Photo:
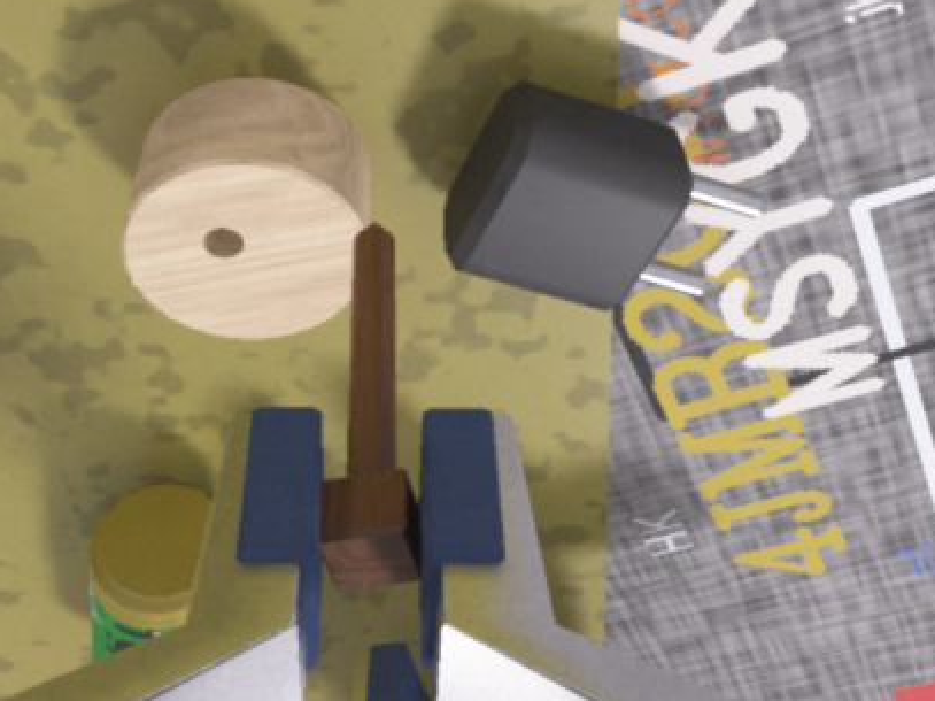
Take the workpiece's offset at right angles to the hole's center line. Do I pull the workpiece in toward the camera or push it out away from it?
Push it out away from the camera, 14.2 mm.
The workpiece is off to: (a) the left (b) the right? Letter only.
b
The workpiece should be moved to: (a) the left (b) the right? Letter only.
a
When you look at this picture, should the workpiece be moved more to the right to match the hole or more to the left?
left
